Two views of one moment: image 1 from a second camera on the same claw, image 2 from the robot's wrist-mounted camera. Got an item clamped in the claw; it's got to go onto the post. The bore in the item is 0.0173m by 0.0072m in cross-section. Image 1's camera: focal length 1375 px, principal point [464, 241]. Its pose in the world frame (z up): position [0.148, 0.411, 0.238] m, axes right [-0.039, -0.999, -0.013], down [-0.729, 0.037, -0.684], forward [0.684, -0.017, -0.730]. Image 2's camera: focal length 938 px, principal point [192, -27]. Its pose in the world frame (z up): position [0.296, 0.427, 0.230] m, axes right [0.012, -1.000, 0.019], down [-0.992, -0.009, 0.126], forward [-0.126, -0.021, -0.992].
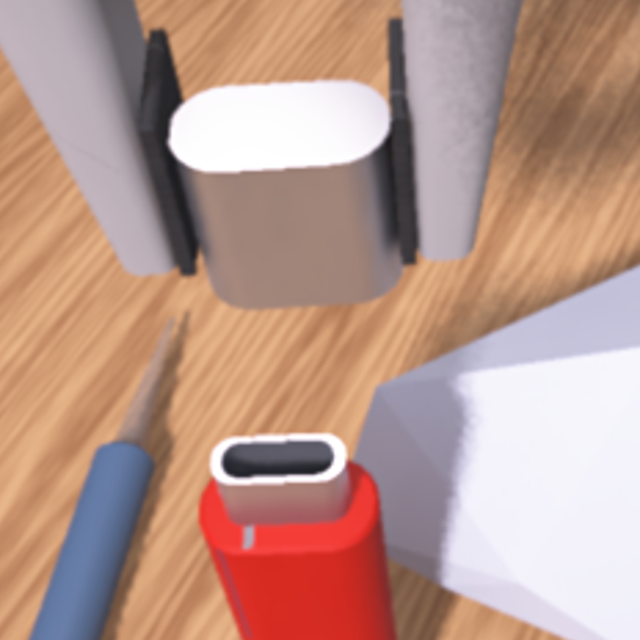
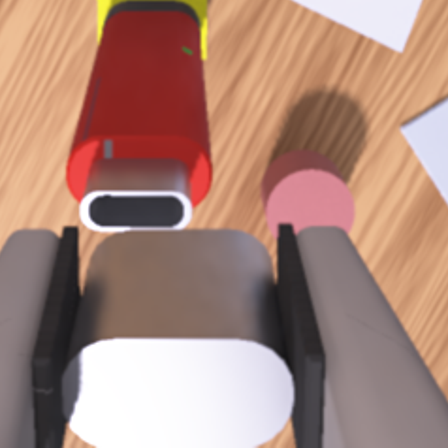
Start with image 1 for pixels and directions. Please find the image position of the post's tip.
[278, 458]
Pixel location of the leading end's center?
[307, 267]
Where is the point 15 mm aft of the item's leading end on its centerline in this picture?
[289, 175]
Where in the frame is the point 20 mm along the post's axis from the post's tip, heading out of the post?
[256, 371]
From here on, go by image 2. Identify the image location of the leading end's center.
[180, 272]
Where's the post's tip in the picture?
[136, 211]
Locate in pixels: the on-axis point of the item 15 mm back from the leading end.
[178, 349]
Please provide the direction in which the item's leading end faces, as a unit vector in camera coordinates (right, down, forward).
[0.00, -0.19, 0.98]
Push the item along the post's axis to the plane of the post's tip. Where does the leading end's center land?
[179, 165]
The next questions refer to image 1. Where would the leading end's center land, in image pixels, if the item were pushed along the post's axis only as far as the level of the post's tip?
[330, 405]
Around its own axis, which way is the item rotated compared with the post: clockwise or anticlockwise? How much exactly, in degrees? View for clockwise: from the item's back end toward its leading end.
1° anticlockwise
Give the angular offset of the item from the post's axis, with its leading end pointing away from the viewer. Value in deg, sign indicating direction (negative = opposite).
-2
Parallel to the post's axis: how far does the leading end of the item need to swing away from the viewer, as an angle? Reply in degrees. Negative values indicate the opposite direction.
2
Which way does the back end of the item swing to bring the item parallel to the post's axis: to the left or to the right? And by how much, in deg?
1° right
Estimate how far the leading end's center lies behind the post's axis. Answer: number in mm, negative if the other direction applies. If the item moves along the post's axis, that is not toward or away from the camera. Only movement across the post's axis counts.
5.8
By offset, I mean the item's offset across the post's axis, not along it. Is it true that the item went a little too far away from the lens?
Yes
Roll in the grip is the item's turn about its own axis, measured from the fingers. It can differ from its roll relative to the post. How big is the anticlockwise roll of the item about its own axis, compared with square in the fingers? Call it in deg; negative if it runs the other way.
0
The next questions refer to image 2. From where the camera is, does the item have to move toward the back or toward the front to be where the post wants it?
back
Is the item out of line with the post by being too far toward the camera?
Yes
